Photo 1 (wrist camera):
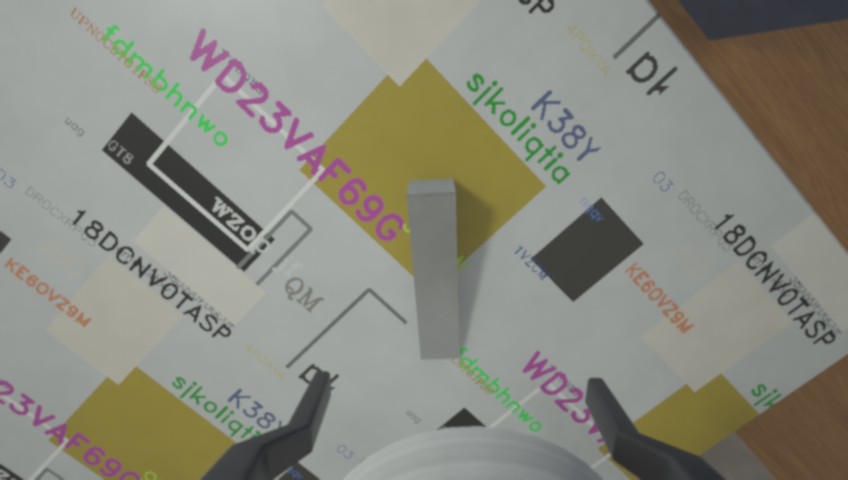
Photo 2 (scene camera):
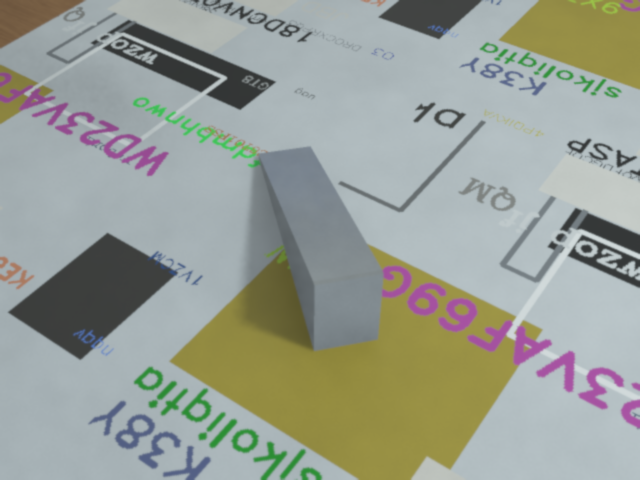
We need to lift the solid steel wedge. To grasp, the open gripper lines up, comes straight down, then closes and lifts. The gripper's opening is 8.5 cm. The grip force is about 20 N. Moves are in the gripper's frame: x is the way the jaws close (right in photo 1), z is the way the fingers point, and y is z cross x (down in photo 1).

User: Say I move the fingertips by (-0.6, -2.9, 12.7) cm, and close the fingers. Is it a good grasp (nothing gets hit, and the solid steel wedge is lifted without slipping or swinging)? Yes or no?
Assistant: Yes
